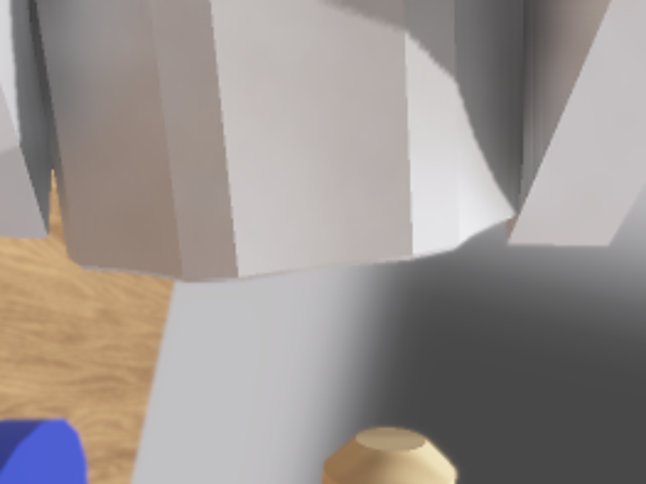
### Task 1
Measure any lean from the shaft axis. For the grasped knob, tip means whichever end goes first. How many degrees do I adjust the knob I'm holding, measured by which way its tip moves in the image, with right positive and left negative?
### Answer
-7°

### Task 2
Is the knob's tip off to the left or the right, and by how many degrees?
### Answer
The right, 7°

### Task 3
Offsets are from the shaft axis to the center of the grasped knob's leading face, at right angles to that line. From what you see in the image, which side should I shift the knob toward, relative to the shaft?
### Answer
The right

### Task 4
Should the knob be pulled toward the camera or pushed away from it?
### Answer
pulled

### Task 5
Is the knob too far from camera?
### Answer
Yes

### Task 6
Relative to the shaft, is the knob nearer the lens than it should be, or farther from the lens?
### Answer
Farther
